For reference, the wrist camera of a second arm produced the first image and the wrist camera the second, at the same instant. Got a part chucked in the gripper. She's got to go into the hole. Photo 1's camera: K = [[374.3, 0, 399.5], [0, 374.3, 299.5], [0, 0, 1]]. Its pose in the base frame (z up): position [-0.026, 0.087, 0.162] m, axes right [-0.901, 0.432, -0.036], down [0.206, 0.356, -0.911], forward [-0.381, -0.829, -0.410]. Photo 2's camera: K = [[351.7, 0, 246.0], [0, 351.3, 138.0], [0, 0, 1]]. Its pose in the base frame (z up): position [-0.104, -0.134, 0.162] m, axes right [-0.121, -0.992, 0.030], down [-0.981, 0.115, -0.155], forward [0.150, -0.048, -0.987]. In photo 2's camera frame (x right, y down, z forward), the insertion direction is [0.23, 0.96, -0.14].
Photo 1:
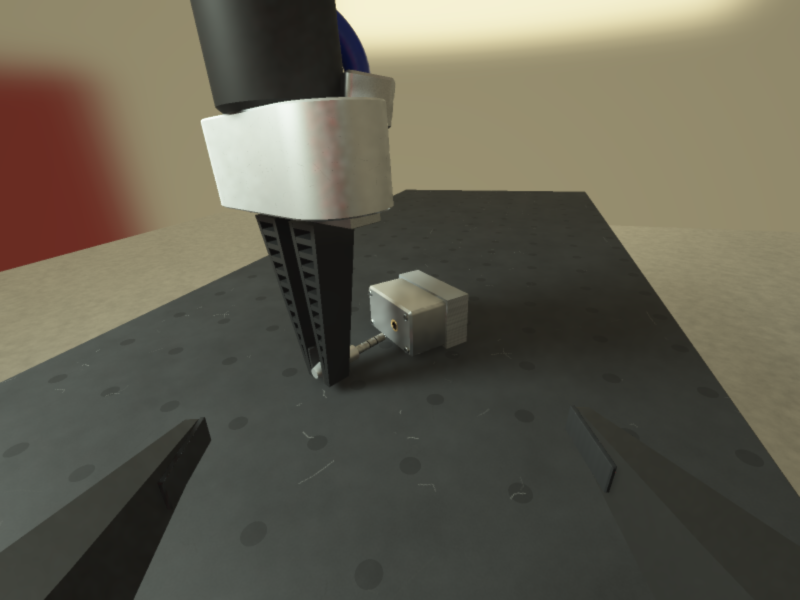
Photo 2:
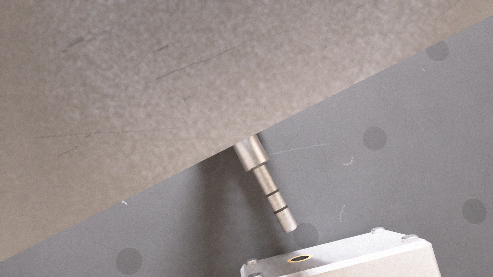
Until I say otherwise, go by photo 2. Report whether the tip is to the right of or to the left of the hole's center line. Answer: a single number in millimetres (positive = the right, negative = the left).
-1
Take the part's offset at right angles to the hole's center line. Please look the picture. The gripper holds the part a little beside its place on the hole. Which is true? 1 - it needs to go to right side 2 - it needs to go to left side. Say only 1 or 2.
1
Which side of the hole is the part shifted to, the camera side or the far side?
The far side, 6 mm.
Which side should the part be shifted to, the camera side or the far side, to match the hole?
The camera side, 6 mm.
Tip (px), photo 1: (383, 336)
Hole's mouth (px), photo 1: (394, 325)
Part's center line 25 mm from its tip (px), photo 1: (359, 349)
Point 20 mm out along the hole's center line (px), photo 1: (372, 332)
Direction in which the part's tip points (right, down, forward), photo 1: [0.69, -0.33, 0.64]
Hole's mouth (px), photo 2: (300, 258)
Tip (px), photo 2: (291, 230)
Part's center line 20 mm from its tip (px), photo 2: (268, 186)
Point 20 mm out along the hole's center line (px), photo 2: (287, 207)
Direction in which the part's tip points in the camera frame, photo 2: [0.46, 0.88, -0.14]
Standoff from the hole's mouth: 10 mm
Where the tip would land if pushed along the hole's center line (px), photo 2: (297, 255)
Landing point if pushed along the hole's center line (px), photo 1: (394, 332)
